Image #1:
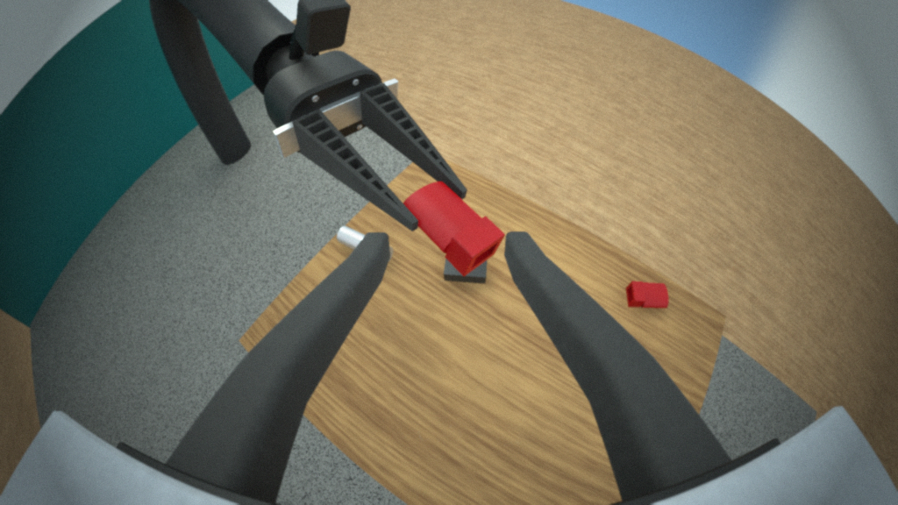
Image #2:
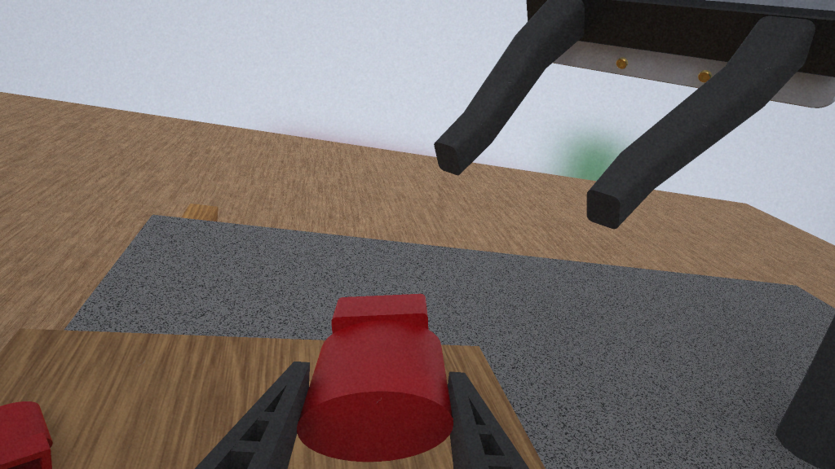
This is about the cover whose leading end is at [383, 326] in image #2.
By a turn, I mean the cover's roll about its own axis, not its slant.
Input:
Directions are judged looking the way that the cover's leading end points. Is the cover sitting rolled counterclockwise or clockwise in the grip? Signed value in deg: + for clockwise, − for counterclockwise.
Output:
-7
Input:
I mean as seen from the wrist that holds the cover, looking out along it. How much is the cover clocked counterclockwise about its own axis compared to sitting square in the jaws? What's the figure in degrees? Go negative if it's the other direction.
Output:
7
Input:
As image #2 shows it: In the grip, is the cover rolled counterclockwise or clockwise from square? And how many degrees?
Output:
7° counterclockwise
